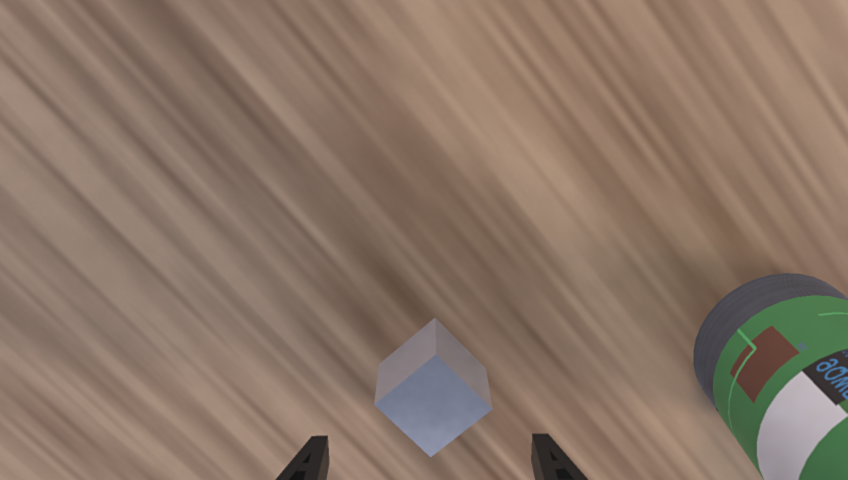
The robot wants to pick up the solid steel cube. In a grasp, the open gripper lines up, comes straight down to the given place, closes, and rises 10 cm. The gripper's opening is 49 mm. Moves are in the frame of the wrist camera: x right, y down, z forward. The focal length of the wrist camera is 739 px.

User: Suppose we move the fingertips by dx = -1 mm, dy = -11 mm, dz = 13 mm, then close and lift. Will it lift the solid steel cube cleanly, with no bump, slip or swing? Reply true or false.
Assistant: true
